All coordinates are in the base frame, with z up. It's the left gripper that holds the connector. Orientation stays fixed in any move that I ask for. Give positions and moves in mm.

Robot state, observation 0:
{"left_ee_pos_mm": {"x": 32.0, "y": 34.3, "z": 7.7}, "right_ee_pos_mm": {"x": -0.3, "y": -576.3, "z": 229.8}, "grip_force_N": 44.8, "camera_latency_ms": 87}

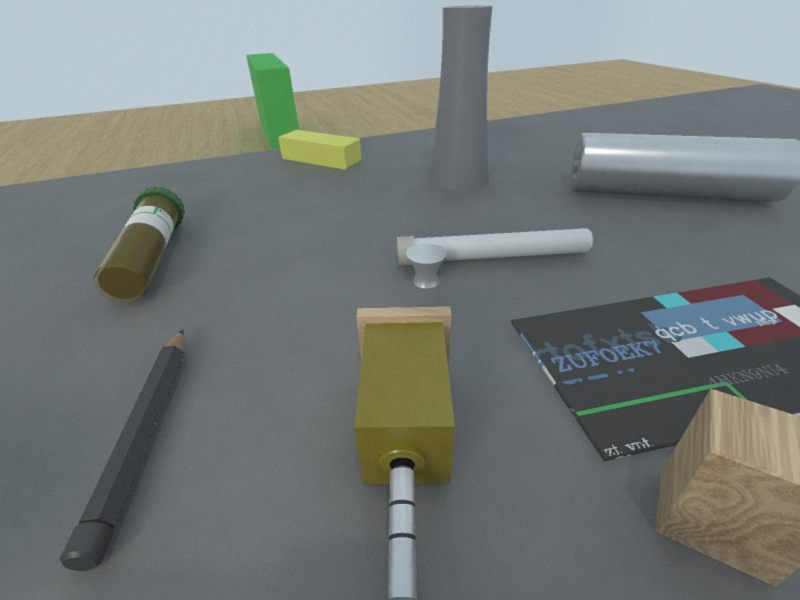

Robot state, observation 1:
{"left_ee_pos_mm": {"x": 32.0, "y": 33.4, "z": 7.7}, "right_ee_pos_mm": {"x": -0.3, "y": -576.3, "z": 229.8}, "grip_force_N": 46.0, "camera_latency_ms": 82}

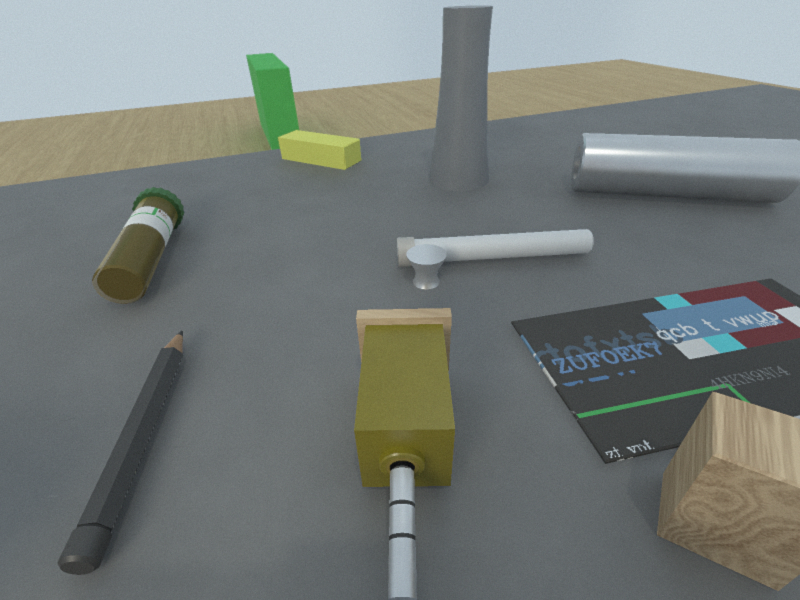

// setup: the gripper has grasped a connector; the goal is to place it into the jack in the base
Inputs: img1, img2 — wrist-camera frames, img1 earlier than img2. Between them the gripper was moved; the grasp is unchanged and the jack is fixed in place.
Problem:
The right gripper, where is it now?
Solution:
{"x": -0.3, "y": -576.3, "z": 229.8}
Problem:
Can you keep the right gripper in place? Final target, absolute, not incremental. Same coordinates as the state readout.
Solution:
{"x": -0.3, "y": -576.3, "z": 229.8}
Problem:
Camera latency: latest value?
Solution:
82 ms
